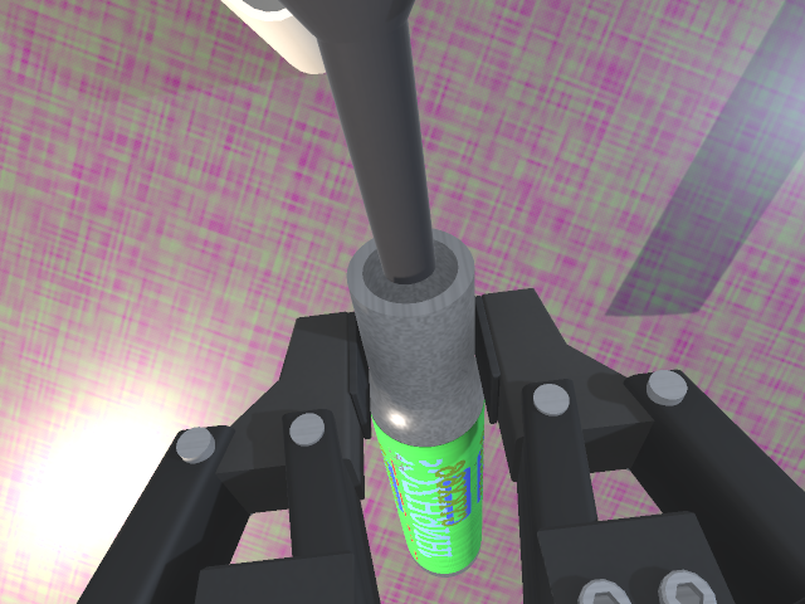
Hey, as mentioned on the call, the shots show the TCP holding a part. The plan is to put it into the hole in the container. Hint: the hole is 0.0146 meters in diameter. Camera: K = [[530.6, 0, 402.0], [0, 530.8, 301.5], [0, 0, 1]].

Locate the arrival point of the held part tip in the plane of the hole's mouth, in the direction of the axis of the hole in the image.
[409, 269]

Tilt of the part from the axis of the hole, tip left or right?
right

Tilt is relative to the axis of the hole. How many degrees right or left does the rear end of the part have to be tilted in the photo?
3.1° right.

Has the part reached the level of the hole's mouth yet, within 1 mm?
yes

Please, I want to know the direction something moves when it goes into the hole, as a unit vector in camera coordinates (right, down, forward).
[0.10, 0.67, 0.73]

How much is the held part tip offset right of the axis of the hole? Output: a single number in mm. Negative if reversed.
0.0

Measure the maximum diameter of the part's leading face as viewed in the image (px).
53 px

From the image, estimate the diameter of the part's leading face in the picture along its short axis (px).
34 px

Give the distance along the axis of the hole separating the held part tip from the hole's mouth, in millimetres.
0.5 mm

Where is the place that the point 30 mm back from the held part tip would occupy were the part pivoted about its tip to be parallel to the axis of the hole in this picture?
[384, 67]

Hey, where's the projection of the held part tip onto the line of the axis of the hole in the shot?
[409, 265]

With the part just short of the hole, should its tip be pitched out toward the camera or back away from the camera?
Back away from the camera

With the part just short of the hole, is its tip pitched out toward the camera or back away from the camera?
Out toward the camera

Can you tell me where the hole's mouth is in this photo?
[410, 268]

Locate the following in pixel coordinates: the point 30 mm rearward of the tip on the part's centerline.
[368, 62]

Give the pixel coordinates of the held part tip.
[409, 266]

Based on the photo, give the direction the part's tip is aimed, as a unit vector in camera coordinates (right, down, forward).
[0.16, 0.72, 0.68]
